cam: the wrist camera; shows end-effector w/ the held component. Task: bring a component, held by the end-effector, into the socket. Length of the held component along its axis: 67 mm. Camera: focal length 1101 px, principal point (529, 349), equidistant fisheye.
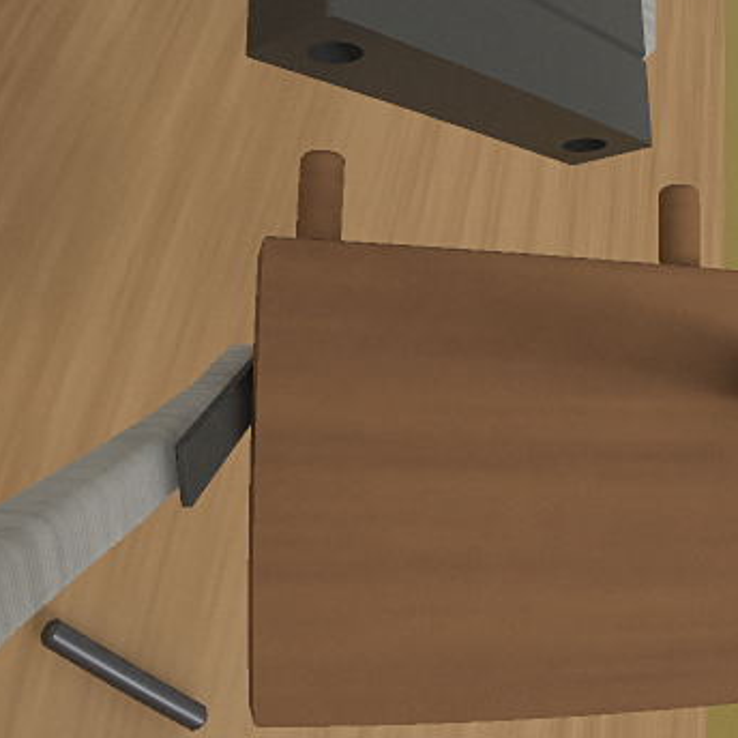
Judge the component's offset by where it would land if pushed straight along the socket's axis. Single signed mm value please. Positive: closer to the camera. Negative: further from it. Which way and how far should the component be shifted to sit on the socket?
5.0
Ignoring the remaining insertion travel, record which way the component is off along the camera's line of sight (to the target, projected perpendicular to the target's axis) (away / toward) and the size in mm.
Away, 5.0 mm
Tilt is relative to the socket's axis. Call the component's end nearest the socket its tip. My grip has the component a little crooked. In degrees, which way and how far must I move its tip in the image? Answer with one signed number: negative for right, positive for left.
3°
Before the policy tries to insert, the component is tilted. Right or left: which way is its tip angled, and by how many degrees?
Right, 3 degrees
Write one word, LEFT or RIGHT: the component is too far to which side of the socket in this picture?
RIGHT
